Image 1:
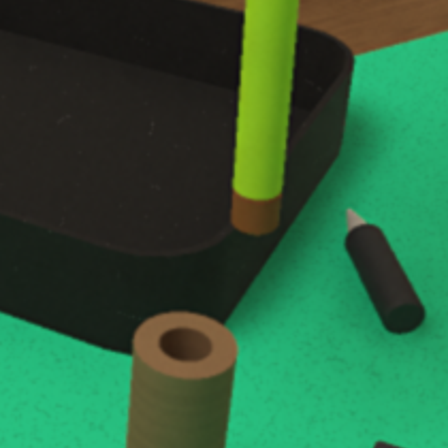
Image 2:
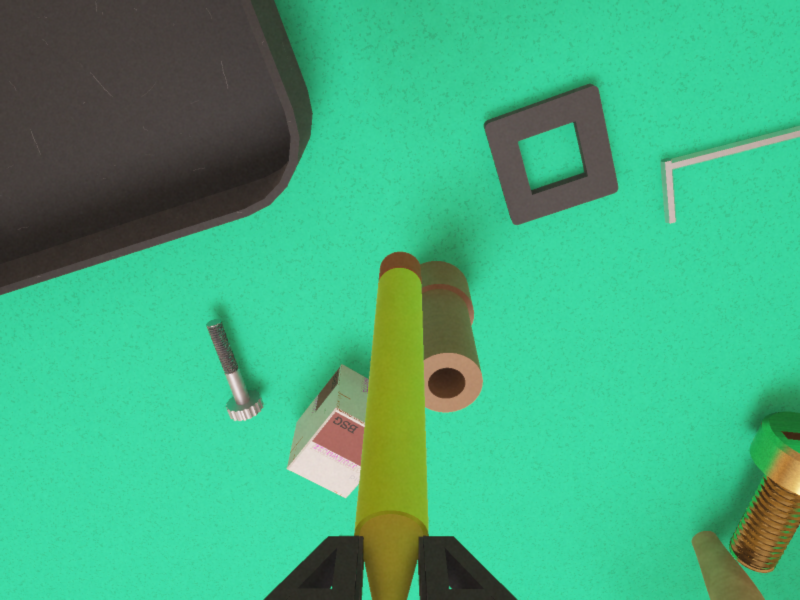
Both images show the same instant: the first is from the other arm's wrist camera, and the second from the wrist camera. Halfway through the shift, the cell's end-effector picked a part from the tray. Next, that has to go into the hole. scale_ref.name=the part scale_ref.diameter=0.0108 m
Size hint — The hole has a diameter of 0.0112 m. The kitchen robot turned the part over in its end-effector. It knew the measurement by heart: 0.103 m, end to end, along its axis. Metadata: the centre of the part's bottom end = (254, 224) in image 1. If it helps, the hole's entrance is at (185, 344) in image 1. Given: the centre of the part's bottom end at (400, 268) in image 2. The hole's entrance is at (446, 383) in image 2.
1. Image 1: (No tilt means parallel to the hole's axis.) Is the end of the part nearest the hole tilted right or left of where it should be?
right

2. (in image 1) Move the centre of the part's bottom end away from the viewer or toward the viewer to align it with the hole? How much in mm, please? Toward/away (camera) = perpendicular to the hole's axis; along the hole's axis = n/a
toward, 40.7 mm

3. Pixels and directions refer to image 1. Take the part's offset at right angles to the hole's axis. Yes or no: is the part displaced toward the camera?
No

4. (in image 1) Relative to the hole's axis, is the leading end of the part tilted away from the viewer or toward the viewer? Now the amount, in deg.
away, 1°

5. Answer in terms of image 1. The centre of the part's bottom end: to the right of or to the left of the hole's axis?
right

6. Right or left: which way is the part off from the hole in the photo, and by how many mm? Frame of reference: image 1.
Right, 11.8 mm
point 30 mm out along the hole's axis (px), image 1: (197, 223)
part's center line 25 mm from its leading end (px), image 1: (262, 130)
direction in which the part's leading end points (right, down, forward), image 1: [0.01, 0.87, 0.49]
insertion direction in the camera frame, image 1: [-0.03, 0.88, 0.48]
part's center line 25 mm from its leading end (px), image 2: (398, 318)
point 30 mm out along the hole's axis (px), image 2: (455, 451)
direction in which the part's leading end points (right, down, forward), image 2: [0.02, -0.50, 0.87]
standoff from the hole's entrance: 5.0 mm
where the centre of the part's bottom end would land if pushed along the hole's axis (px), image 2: (400, 260)
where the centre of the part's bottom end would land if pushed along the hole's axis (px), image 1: (252, 242)

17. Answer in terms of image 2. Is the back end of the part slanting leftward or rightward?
It slants leftward.

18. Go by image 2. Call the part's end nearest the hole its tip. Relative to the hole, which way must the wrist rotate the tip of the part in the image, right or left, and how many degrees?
Left, 2 degrees

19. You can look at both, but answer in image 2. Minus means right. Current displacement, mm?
10.1 mm
